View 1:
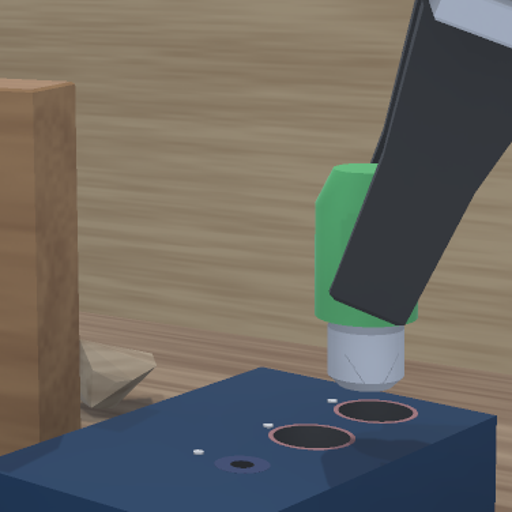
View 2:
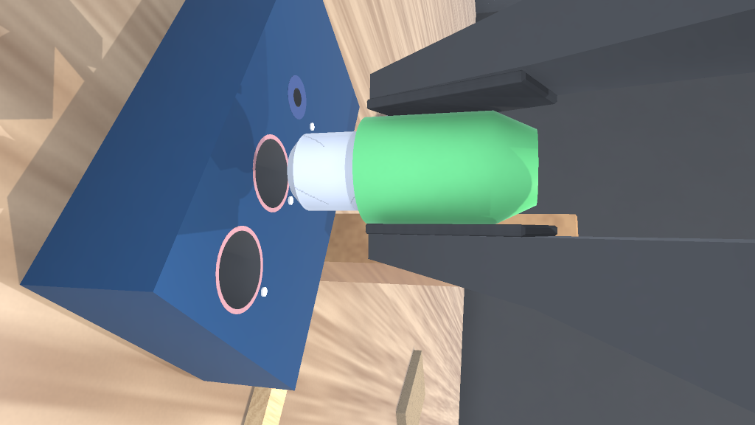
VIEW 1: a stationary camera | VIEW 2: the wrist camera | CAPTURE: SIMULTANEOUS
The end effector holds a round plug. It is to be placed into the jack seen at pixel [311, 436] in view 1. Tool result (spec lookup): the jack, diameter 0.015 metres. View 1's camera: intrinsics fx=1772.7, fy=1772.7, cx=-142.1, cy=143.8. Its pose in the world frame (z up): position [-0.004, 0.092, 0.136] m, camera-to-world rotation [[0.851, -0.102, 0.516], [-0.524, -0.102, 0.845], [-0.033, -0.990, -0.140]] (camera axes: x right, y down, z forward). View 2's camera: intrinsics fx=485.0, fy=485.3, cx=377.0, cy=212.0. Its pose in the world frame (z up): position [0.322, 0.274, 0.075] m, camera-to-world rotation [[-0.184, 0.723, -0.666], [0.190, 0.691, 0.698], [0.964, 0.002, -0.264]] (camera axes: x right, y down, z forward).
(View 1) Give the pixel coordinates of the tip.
(365, 384)
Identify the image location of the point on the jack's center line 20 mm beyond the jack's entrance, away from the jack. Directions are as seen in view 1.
(312, 339)
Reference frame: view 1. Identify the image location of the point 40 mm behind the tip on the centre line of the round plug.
(366, 184)
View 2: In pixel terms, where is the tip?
(299, 172)
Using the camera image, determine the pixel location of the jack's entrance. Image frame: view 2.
(272, 173)
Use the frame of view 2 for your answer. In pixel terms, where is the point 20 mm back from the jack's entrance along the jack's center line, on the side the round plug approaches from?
(360, 171)
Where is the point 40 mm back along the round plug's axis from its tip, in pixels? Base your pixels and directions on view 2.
(516, 167)
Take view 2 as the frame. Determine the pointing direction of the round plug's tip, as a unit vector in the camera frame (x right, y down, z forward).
[-0.96, 0.00, 0.27]
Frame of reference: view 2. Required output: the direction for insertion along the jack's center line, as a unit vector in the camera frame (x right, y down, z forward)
[-0.96, 0.00, 0.26]
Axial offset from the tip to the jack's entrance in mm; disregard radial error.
10.9 mm
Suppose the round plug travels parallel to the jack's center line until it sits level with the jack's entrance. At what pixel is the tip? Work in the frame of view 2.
(248, 173)
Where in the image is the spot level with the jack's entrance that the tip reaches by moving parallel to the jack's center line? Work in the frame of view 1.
(364, 437)
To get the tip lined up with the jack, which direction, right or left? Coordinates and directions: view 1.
left
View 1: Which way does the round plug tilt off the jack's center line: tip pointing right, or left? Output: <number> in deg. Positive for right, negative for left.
0
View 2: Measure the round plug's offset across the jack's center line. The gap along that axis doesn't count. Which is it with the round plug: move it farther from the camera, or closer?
Move it farther from the camera, 10.2 mm.
